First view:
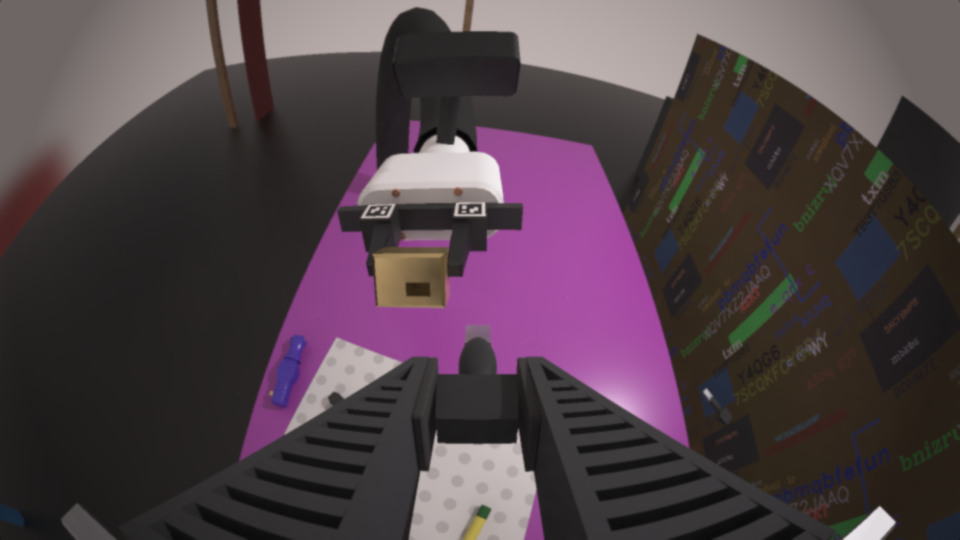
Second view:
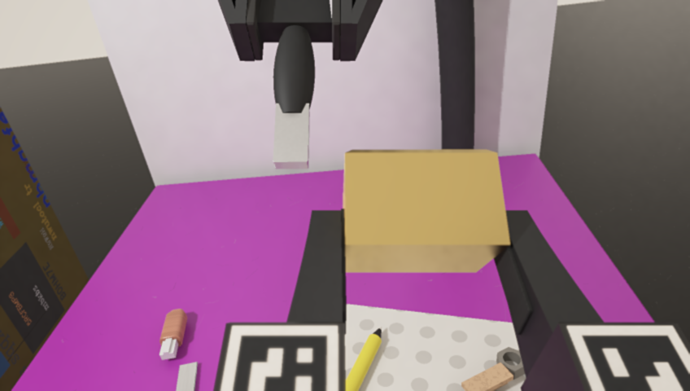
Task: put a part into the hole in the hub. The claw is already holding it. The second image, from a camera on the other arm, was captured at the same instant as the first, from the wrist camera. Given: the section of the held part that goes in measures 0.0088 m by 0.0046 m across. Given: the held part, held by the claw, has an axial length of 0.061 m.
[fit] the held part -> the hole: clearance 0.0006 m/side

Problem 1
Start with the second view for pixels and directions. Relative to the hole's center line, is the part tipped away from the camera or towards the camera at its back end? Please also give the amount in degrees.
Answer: 0°
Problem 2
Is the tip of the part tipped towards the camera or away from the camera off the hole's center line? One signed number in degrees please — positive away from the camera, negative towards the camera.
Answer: 0
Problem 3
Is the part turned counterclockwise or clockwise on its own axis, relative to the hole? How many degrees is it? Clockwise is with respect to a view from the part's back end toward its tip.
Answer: 0°
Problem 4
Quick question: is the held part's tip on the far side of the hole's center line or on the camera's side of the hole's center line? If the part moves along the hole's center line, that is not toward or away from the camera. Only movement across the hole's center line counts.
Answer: Far side
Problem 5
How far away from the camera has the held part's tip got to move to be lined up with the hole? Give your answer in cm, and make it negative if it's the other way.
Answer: -1.3
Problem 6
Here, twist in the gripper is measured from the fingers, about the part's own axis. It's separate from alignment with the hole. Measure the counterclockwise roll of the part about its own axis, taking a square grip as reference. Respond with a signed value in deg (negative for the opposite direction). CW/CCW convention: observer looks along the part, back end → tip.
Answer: 0
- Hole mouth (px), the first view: [417, 289]
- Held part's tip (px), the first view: [477, 330]
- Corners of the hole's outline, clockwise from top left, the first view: [405, 282], [429, 282], [430, 296], [406, 296]
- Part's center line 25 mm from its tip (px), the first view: [477, 359]
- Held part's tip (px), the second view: [291, 165]
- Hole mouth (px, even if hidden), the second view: [392, 176]
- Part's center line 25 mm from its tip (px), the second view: [294, 83]
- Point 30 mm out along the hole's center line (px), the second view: [386, 65]
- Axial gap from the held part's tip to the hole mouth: 0.9 cm
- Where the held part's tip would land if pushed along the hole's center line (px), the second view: [289, 198]
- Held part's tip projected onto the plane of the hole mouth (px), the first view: [478, 322]
